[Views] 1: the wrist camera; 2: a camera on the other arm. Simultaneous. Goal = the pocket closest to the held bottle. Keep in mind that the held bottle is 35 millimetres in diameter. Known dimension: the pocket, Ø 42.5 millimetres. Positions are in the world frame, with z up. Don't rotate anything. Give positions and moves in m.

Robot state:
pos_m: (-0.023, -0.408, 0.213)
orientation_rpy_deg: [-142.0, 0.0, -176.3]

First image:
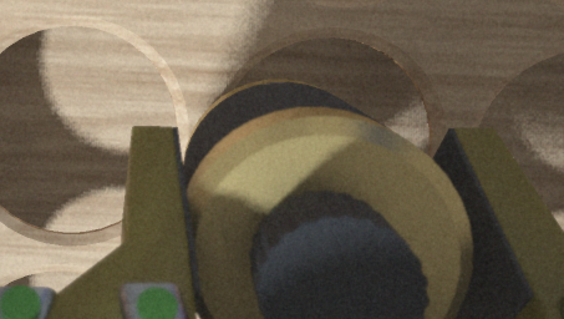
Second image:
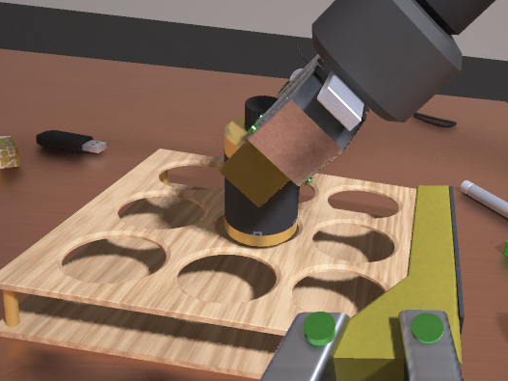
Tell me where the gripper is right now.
(-0.023, -0.408, 0.213)
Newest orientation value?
[-142.0, 0.0, -176.3]
